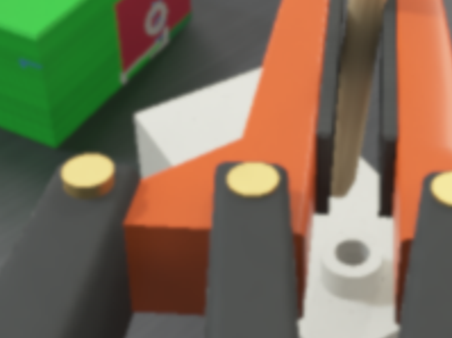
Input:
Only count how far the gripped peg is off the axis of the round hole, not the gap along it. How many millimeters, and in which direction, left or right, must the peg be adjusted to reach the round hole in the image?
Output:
2.5 mm, right
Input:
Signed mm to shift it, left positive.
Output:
-2.5 mm
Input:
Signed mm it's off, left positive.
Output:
2.5 mm
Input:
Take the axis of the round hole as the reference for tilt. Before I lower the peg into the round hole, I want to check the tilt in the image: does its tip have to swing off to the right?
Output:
Yes
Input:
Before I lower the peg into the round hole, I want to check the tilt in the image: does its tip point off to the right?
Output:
No
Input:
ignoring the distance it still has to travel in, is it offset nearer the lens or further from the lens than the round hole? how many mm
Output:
nearer the lens, 2.4 mm
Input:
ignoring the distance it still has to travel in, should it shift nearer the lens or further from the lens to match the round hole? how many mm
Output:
further from the lens, 2.4 mm
